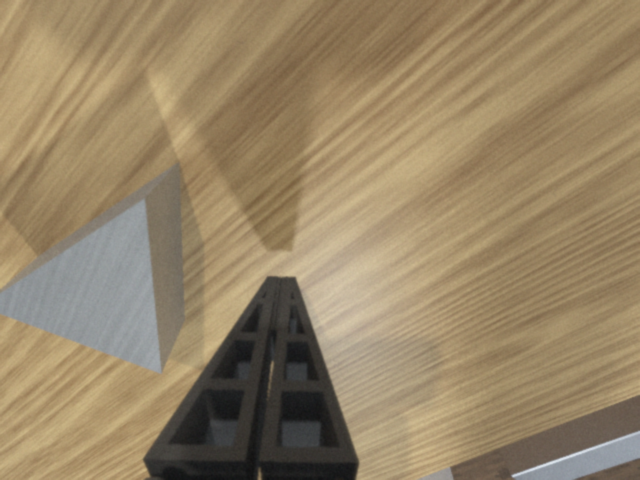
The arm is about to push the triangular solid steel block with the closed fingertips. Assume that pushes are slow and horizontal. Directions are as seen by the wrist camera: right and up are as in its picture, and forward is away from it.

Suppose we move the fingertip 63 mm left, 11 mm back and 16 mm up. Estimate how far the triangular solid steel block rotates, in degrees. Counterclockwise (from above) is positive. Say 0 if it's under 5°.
20
